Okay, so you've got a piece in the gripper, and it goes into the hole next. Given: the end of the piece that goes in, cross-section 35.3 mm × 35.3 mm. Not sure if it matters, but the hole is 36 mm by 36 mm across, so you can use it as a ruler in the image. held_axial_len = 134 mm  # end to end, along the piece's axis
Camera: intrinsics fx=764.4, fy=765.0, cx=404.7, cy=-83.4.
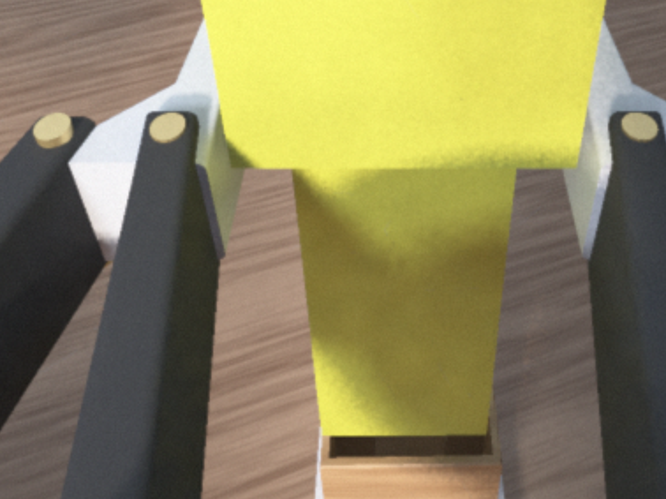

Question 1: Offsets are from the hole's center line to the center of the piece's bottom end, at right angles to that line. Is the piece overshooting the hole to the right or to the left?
left
